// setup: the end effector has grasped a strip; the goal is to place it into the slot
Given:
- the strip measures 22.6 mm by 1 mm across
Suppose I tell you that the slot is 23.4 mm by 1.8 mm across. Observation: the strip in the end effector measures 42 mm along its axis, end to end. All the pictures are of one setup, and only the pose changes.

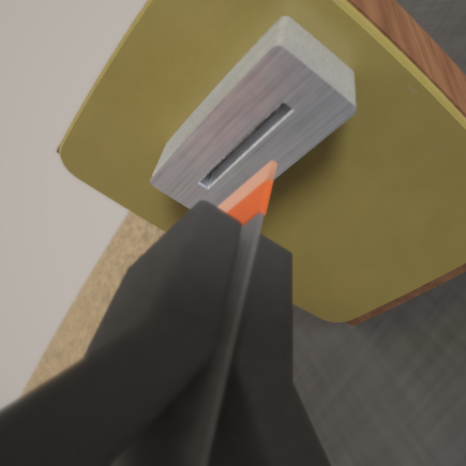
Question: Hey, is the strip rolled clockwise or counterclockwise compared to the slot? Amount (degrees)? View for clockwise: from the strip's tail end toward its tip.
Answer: 0°

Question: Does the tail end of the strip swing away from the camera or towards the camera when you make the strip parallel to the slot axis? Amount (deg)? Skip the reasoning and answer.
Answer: Away, 1°

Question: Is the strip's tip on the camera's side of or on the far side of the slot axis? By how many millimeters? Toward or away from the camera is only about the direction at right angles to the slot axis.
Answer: Far side, 1.9 mm

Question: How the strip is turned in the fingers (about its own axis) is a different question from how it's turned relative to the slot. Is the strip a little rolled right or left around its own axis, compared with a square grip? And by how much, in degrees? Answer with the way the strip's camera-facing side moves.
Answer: 0°

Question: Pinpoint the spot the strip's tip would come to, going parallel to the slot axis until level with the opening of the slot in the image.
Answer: x=239, y=157

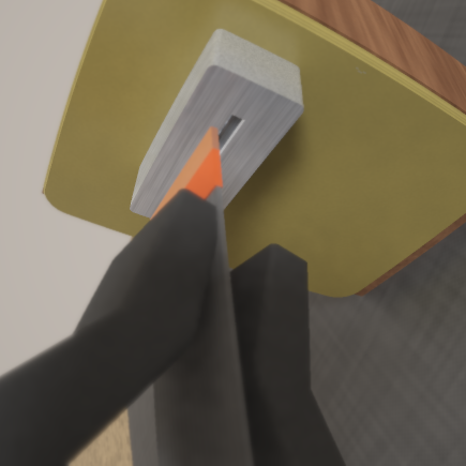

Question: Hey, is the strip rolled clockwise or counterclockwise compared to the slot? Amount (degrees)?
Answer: Clockwise, 1°

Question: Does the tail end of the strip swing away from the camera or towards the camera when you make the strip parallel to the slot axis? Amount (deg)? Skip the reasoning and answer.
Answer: Towards, 2°

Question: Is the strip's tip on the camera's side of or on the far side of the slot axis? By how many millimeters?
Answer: Camera's side, 6.2 mm

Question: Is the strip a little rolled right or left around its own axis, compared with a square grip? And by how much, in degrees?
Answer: Left, 8°

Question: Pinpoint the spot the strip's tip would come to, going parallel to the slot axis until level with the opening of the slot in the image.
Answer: x=187, y=134

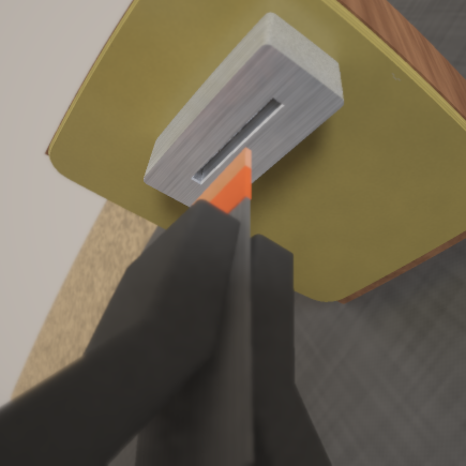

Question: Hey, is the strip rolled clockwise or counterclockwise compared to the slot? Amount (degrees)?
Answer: 0°

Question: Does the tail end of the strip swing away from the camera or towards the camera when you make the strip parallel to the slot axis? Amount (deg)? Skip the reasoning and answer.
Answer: Away, 6°

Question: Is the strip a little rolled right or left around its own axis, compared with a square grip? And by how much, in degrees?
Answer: Left, 1°

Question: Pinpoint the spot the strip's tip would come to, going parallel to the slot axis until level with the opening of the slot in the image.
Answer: x=213, y=143

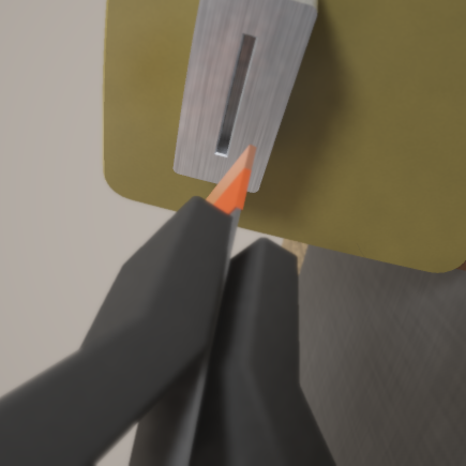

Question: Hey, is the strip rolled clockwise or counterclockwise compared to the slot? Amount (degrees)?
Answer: Clockwise, 16°

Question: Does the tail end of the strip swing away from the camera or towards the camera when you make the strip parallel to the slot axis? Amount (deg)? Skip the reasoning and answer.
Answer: Towards, 8°

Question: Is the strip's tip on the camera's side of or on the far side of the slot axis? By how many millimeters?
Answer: Far side, 6.8 mm

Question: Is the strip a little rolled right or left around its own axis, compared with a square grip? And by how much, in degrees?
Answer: Left, 9°

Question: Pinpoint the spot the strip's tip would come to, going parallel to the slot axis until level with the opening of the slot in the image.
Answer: x=233, y=135
